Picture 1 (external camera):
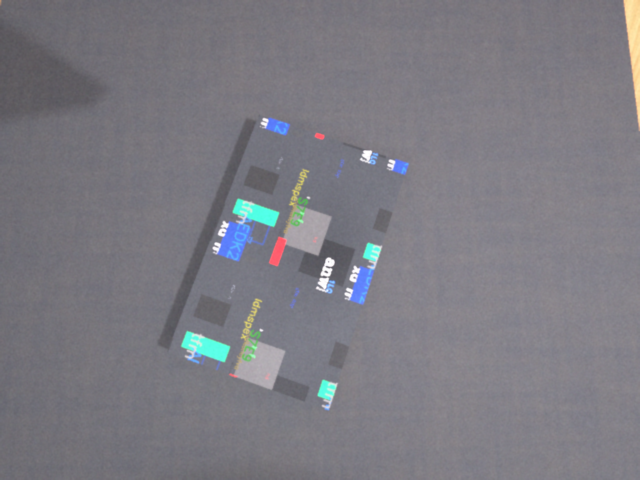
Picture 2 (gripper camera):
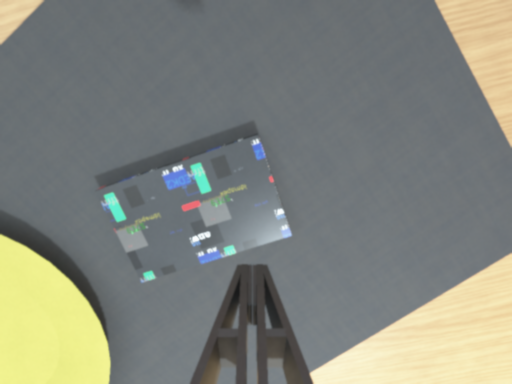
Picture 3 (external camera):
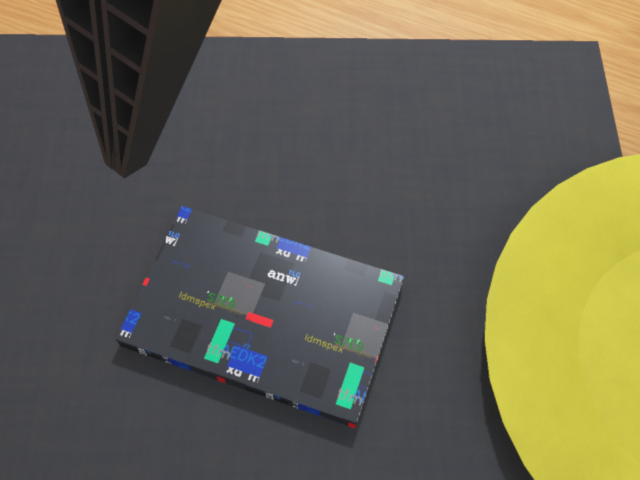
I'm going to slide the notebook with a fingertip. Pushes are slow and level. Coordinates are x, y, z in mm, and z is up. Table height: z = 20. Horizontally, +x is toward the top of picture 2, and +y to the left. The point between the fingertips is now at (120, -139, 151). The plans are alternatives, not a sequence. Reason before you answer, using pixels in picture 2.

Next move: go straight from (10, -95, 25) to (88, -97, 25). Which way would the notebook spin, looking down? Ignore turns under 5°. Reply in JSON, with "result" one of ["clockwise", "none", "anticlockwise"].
Center of mass: (196, 211)
Path: (203, 307) to (200, 224)
Looking along the push, its line passes 2 mm right of the center of mass.
That leaves almost no lever to turn it.
Answer: {"result": "none"}

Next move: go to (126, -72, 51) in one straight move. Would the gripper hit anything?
Path of the gripper's tip: (252, 275) to (155, 187)
Height above the table: 131 mm to 31 mm
Nothing is in the way.
Answer: No.

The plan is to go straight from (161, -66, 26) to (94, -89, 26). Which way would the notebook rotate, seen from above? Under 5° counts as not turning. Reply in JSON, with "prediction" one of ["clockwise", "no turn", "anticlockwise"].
Center of mass: (196, 211)
Path: (153, 133) to (189, 217)
Looking along the push, its line passes 7 mm right of the center of mass.
Pushing on the right turns it counterclockwise.
Answer: {"prediction": "anticlockwise"}

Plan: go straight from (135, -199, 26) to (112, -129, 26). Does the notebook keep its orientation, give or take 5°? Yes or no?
Center of mass: (196, 211)
Path: (331, 167) to (240, 197)
The line of the push goes through the center of mass.
That leaves almost no lever to turn it.
Answer: Yes

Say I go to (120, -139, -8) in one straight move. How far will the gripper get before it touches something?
Path of the gripper's tip: (252, 275) to (252, 177)
Height above the table: 131 mm to -28 mm
After 118 mm, a finger hits the notebook at (254, 196).
Answer: About 118 mm
